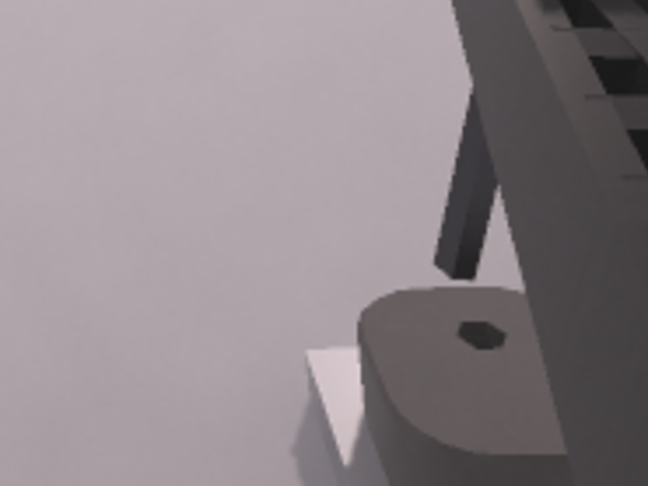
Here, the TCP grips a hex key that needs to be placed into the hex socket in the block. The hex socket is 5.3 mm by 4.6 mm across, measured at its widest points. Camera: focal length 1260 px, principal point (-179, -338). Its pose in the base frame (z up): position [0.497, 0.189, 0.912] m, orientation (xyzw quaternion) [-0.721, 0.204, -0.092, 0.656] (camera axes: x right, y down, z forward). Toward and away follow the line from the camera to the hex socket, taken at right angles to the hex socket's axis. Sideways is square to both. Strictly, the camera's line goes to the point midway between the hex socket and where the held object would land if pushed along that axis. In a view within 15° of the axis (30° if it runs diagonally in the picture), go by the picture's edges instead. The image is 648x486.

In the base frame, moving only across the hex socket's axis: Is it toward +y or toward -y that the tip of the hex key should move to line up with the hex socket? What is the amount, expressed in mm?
2.2 mm +y
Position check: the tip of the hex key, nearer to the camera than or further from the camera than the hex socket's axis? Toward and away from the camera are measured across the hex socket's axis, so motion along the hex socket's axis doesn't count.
Nearer
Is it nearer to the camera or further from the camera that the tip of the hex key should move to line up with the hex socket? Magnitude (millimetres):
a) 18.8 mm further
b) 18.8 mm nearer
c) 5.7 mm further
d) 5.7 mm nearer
c
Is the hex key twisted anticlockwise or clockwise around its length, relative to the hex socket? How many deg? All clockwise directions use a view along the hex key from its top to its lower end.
Unclear from this view: probably between 7.0° clockwise and 23.0° anticlockwise. A closer look or another angle would help.
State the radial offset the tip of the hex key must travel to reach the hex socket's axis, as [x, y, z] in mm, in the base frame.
[5.6, 2.2, 0.0]
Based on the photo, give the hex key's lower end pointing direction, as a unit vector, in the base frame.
[0.00, 0.28, -0.96]
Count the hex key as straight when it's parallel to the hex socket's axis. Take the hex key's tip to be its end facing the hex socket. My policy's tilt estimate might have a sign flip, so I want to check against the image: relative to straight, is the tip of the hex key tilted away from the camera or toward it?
The tip is tilted away from the camera.
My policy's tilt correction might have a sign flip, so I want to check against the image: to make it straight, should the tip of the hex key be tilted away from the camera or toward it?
The tip should be tilted toward the camera.
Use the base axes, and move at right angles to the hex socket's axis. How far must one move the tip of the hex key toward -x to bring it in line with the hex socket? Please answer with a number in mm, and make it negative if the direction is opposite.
-5.6
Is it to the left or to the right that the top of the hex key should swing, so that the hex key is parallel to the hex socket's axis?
Left
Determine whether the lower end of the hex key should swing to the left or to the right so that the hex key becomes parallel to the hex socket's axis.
Right
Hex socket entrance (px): (481, 334)
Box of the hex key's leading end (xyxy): [433, 250, 477, 282]
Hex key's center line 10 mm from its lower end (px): (471, 194)
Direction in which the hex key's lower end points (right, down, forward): [0.01, 0.93, 0.37]
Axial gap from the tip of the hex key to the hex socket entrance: 11.6 mm
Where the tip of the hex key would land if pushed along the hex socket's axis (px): (463, 366)
